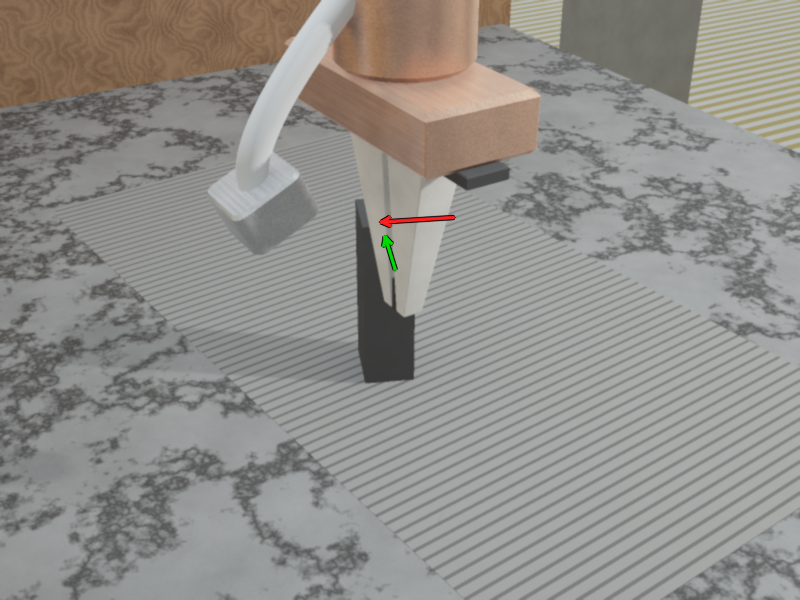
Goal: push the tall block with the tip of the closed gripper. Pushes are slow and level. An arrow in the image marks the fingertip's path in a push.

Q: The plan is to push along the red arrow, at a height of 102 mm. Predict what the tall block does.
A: It starts to tip over.
